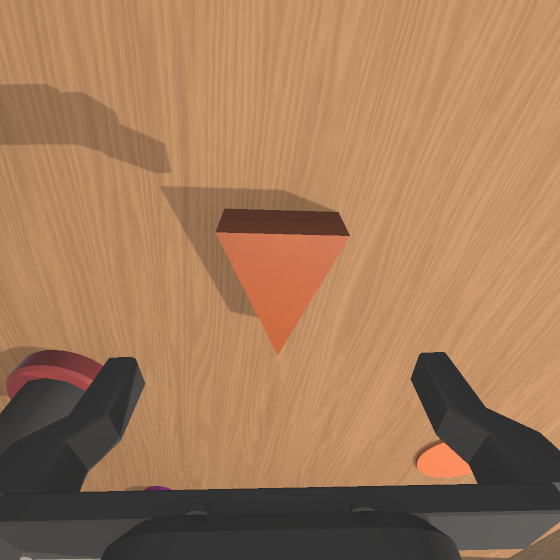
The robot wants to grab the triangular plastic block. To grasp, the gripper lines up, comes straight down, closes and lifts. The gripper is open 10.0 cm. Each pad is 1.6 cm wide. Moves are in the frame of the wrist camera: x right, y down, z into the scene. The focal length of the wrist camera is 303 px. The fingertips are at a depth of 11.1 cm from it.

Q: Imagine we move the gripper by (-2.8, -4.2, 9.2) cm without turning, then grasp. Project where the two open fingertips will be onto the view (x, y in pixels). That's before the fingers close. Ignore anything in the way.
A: (162, 266) and (312, 265)

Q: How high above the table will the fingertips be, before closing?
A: 1.7 cm

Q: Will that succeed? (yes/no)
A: no
